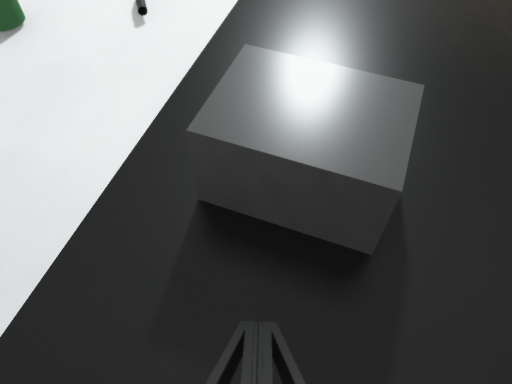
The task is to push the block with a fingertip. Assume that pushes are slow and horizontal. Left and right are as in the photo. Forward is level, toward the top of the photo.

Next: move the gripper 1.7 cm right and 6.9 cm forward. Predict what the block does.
It slides along with almost no turn.

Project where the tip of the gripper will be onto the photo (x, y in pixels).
(301, 151)

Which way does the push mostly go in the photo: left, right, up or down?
up

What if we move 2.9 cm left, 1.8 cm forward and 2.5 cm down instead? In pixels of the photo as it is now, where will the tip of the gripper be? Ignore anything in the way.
(175, 304)

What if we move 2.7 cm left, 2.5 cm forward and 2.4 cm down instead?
(183, 284)

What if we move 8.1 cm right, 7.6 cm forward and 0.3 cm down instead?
(461, 142)
